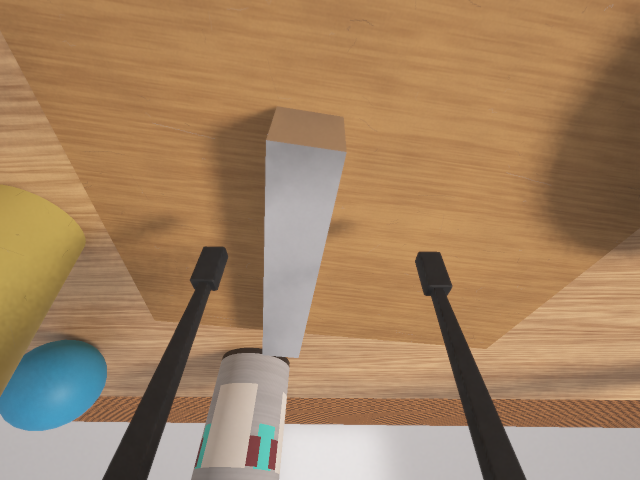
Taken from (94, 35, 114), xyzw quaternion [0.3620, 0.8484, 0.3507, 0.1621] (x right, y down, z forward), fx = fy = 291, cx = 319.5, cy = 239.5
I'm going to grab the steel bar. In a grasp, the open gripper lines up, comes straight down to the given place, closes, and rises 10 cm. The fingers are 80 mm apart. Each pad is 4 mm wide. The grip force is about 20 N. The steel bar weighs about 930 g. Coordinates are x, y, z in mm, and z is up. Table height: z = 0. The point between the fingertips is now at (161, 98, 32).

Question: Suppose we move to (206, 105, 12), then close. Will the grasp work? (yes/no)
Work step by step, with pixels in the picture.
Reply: Open fingertips: (207, 269) and (348, 273)
Their height above the table: 12 mm
Way in: clear.
The fingers overlap it by 15 mm from their tips.
Width at the pads: 26 mm
Once gripped, the pads press on it about 5° from head-on.
Weight: about 930 g
Center of mass: (291, 271), 3 mm horizontally from the middle of where it's gripped
The pads can hold that.
Answer: yes

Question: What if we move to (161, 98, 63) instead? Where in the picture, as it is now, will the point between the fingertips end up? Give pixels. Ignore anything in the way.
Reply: (319, 320)

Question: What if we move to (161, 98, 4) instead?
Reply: (322, 211)

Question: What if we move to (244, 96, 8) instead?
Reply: (230, 285)

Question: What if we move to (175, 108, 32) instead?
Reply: (318, 277)
